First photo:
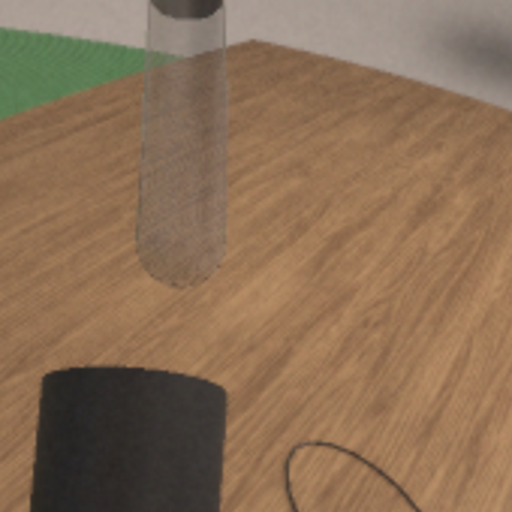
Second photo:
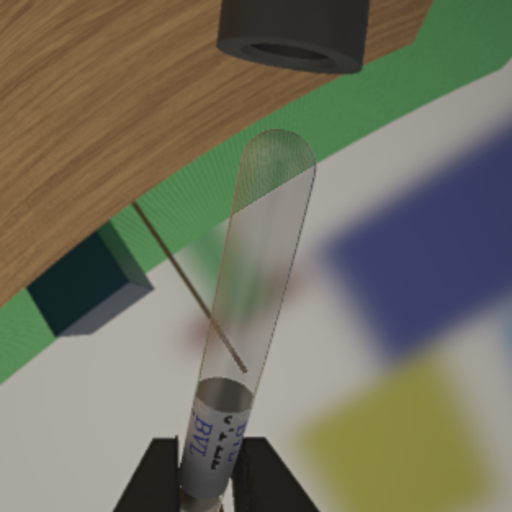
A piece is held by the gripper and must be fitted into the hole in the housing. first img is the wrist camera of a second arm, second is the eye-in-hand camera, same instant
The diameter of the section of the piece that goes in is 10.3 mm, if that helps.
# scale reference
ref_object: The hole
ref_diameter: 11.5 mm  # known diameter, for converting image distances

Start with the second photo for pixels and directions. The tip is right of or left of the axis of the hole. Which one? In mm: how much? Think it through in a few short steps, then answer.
Tip at x=286, y=130, hole at x=289, y=56
Gap along the axis ≈ 11.7 mm
Pushed straight in, it lands at x=297, y=50
Its miss has a component of 7.3 px right
Scale that way ≈ 7.36 px/mm
Offset = 7.3 / 7.36 = 1.0 mm
Final answer: right, 1.0 mm
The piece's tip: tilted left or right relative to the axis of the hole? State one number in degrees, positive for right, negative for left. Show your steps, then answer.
Tip at x=286, y=130
50 mm back along its center line: x=218, y=421
If it were straight, that would be at x=232, y=431
The difference has a component of 16.6 px left
At about 5.57 px/mm, that's 16.6 / 5.57 = 3.0 mm
Its tail end leans asin(3.0 / 50) = 3° that way, so its tip points right
Final answer: +3
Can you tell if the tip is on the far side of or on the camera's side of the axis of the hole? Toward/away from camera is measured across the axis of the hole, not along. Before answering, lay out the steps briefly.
The second photo: tip at x=286, y=130, hole at x=289, y=56
The first photo: tip at x=179, y=283, hole at x=134, y=388
Let g be the gap along the axis, d the offset away from the second photo's camera, and s the offset to the right in the second photo
s ≈ 1.0 mm
In the second photo it looks 10.4 mm out along the axis: 0.98 g + 0.22 d = 10.4
In the first photo it looks 4.1 mm across the axis (right is positive): -0.91 d - 0.4 s = 4.1
Solving: g = 11.7 mm, d = -4.9 mm
Final answer: camera's side
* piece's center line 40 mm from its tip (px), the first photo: x=186, y=15
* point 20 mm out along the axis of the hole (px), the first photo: x=146, y=223
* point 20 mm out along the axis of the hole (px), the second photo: x=271, y=184
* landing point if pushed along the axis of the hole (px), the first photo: x=173, y=386
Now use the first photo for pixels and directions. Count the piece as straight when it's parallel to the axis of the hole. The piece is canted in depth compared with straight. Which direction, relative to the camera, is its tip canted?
Toward the camera
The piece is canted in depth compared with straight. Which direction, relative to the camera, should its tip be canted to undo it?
Away from the camera
